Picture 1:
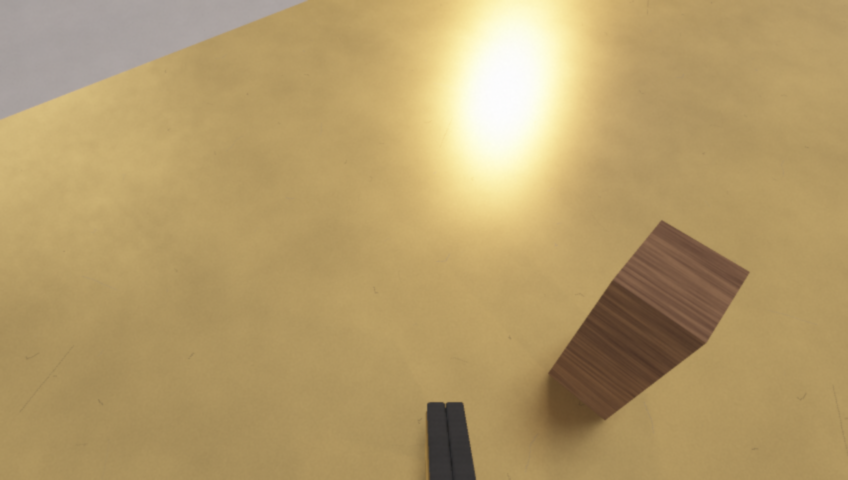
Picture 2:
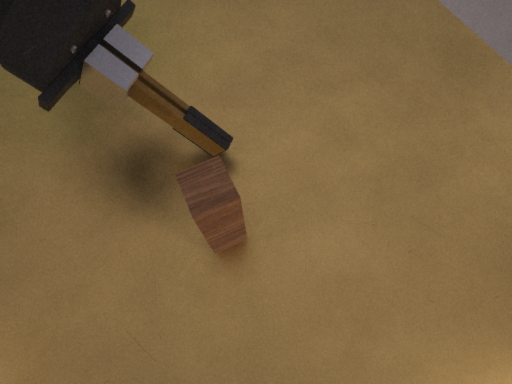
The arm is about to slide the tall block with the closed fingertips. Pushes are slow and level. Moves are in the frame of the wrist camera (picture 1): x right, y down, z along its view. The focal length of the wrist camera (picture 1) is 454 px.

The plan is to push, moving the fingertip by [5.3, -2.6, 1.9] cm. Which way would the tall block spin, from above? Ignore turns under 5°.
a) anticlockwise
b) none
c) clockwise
c

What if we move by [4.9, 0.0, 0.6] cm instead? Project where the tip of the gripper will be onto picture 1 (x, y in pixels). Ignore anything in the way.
[582, 425]

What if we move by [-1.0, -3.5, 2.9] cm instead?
[417, 316]

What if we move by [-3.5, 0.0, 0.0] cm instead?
[342, 432]

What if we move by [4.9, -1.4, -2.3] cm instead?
[616, 417]
